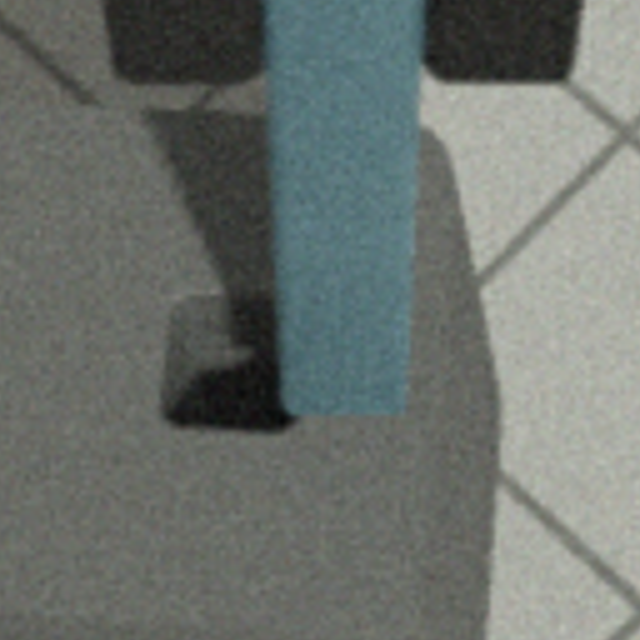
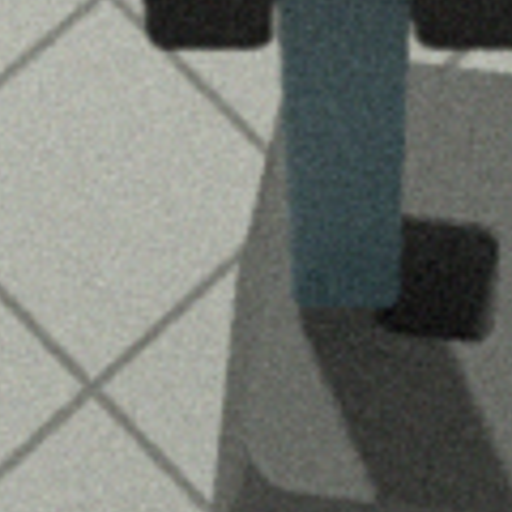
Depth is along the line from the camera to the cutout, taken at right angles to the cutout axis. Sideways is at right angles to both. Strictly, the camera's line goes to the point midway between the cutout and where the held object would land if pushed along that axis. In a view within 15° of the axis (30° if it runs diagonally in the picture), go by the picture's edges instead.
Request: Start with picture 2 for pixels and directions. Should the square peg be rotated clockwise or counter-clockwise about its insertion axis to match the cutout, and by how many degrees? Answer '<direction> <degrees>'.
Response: clockwise 5.1
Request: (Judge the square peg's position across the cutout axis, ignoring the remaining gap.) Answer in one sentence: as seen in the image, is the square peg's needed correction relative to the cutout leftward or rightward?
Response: Its needed correction is rightward.
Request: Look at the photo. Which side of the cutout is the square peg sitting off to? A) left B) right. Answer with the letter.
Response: A
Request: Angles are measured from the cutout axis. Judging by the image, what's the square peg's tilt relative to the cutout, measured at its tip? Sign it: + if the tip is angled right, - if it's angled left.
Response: 6.3°
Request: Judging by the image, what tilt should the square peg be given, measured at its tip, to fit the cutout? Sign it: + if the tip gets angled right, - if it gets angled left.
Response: -6.3°
